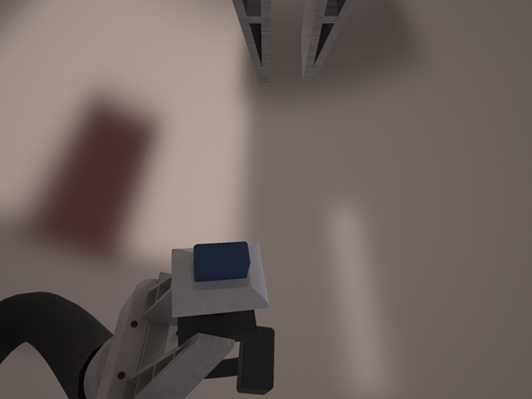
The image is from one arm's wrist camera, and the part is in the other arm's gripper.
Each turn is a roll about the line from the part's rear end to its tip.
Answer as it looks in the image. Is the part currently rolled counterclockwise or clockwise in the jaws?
Counterclockwise
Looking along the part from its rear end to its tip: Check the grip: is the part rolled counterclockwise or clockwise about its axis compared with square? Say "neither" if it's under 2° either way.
Clockwise
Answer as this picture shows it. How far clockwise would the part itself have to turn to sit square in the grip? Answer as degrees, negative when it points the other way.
11
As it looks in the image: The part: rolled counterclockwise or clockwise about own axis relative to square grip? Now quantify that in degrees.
11° counterclockwise
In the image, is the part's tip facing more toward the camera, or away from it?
Toward
